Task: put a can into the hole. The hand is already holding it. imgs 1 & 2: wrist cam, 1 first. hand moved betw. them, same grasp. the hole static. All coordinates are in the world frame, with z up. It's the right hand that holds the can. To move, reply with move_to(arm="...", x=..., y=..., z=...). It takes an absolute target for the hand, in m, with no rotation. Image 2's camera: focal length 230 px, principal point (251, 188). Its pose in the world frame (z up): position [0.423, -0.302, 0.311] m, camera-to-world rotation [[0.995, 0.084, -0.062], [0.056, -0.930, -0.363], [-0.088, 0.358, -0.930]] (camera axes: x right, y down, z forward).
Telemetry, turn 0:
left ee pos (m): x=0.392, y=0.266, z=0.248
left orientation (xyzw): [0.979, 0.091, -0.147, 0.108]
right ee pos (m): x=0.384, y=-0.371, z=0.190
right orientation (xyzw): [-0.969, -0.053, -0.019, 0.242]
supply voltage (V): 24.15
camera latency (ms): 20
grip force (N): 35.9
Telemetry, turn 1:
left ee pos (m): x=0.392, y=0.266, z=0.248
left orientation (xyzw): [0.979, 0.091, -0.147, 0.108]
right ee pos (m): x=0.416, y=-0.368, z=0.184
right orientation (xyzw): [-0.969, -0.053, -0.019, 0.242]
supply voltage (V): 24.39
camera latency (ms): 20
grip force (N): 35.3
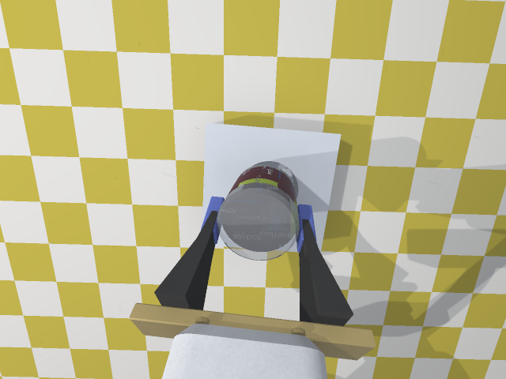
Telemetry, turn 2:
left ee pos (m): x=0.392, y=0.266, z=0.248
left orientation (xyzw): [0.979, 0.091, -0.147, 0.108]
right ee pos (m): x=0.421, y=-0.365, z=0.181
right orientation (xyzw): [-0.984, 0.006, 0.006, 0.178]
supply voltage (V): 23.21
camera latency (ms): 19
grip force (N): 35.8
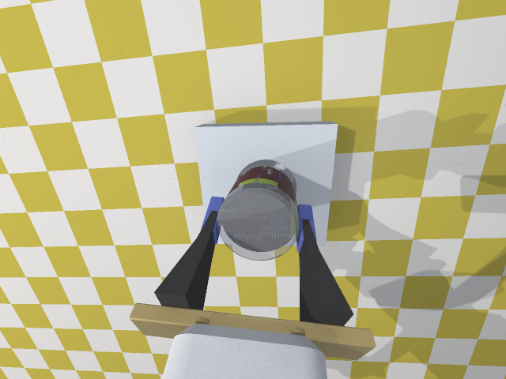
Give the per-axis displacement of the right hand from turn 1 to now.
x=0.005, y=0.003, z=-0.003
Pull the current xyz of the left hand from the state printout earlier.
x=0.392, y=0.266, z=0.248
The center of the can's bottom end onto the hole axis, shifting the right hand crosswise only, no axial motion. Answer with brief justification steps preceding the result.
Now at x=0.421, y=-0.365, z=0.181
Move by x=0.001, y=0.001, z=0.000
x: 0.421 + 0.001 = 0.422
y: -0.365 + 0.001 = -0.364
z: 0.181 + 0.000 = 0.181
Answer: move_to(arm="right", x=0.422, y=-0.364, z=0.181)
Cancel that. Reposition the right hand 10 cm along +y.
move_to(arm="right", x=0.421, y=-0.265, z=0.181)
